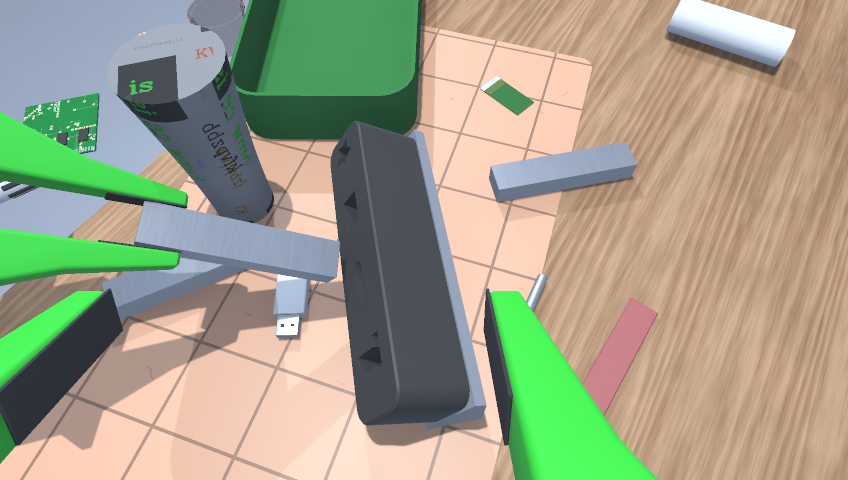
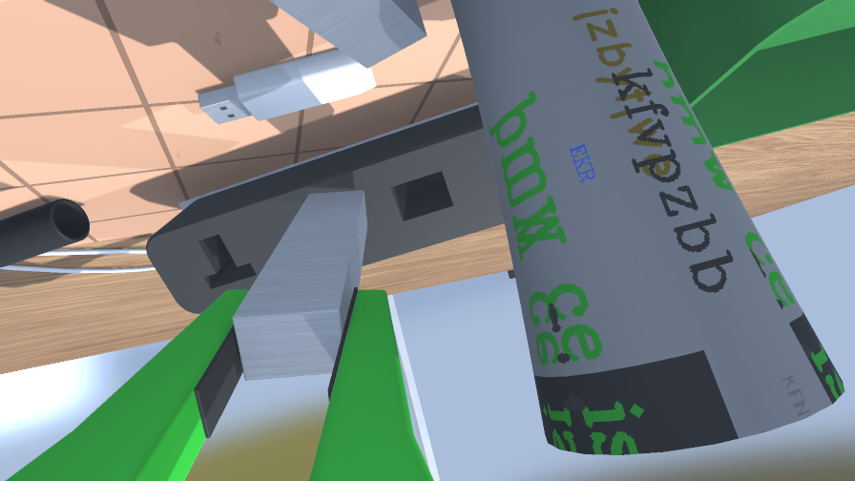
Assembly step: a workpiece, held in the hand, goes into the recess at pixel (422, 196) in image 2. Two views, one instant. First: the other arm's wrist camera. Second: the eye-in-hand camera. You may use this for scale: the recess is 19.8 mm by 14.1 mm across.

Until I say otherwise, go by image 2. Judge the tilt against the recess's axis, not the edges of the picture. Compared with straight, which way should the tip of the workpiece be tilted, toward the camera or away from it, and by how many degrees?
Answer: Toward the camera, 6°
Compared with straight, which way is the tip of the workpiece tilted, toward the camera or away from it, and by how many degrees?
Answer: Away from the camera, 6°
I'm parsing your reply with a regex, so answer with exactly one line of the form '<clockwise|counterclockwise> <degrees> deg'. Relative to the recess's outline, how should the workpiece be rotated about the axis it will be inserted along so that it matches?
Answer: counterclockwise 16 deg
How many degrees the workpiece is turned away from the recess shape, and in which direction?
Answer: 16° clockwise
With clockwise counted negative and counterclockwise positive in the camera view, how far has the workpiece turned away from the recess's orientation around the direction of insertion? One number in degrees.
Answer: -16°
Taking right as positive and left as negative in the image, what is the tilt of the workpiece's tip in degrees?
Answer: -3°
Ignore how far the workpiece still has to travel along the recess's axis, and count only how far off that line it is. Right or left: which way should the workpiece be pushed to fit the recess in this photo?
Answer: It should be pushed to the right.
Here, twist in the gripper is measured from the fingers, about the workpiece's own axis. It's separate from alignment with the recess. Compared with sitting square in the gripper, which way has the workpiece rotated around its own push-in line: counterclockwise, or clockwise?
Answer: It has rotated counterclockwise, by 3 degrees.
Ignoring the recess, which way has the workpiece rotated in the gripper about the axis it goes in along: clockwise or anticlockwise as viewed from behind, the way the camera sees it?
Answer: anticlockwise
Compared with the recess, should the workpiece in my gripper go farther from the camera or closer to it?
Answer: It should go closer to the camera.
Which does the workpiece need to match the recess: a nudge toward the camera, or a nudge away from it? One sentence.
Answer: It needs a nudge toward the camera.
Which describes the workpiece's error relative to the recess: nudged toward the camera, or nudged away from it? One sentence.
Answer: It's nudged away from the camera.
